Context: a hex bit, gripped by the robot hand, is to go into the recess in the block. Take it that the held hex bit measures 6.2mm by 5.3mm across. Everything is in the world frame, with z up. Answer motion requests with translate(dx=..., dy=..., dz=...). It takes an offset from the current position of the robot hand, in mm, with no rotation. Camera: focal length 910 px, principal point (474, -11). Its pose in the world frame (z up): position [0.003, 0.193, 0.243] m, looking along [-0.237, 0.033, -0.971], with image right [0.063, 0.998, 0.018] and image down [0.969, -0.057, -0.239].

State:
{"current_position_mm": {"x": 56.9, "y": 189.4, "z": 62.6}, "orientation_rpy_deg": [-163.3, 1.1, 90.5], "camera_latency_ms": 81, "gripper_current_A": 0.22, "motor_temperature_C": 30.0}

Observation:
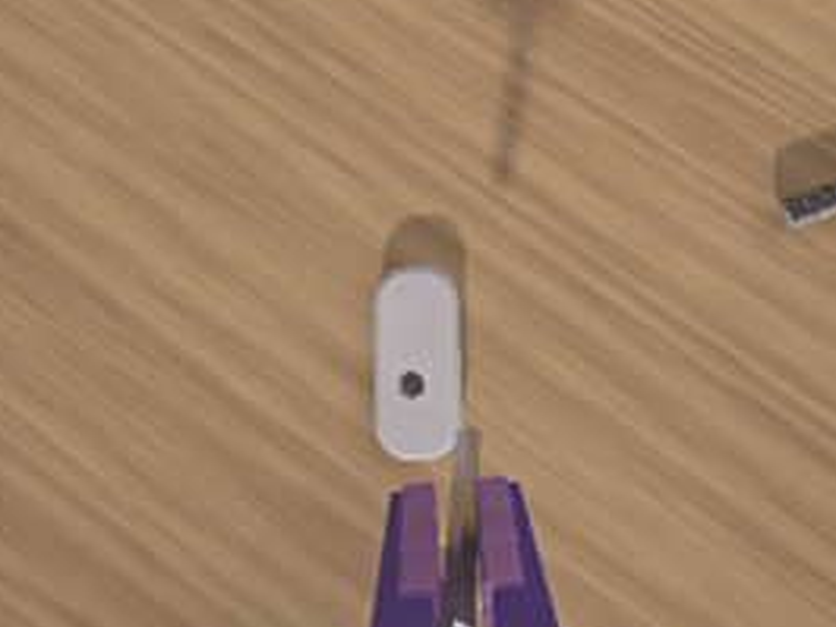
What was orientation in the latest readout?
[-163.3, 1.1, 90.5]
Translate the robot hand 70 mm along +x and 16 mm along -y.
translate(dx=70.0, dy=-16.0, dz=0.0)
